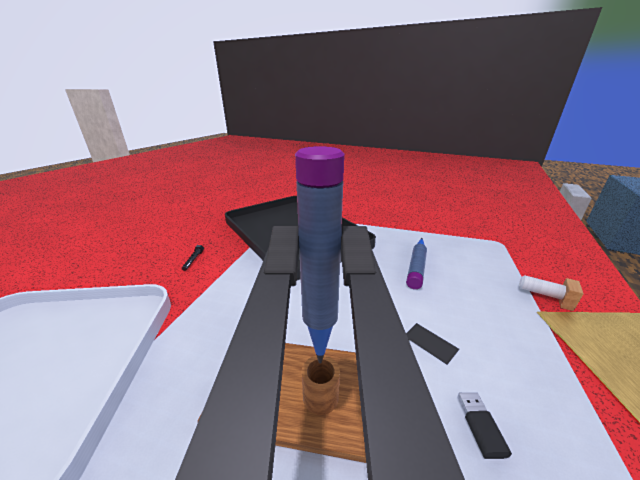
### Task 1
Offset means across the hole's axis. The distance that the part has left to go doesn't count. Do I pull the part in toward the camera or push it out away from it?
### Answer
Push it out away from the camera, 14.9 mm.
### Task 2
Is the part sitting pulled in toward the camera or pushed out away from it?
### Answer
Pulled in toward the camera, 14.9 mm.
